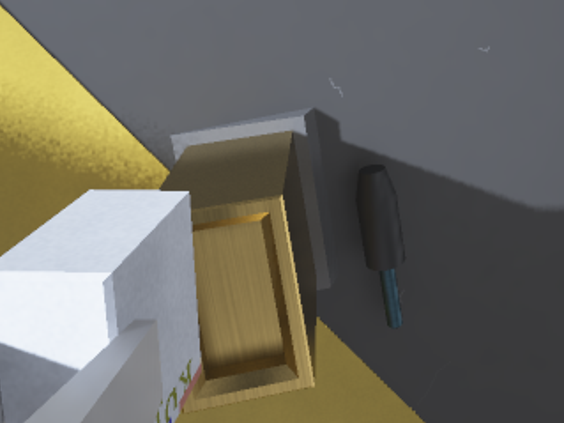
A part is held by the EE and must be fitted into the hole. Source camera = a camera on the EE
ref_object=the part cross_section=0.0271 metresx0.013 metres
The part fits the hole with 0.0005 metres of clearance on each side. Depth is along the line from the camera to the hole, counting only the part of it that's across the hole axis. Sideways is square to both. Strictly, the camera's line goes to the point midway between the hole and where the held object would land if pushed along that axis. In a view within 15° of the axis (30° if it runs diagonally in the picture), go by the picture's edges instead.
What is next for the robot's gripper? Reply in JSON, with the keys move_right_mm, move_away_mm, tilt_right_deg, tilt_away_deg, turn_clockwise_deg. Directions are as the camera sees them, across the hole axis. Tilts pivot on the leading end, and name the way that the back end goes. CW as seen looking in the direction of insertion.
{"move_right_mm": 12.7, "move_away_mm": 12.1, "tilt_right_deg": 9, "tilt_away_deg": -5, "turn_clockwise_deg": -7}
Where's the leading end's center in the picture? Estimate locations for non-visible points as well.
[149, 281]
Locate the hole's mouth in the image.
[231, 307]
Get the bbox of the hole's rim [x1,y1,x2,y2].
[172, 224, 285, 387]
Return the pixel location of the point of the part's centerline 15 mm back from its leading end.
[95, 346]
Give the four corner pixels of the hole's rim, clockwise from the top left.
[172, 239], [259, 224], [285, 371], [204, 387]
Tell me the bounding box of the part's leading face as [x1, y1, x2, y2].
[97, 192, 198, 364]
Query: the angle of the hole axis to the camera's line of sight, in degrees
30
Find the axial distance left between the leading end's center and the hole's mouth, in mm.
19.7
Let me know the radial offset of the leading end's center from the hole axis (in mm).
17.5
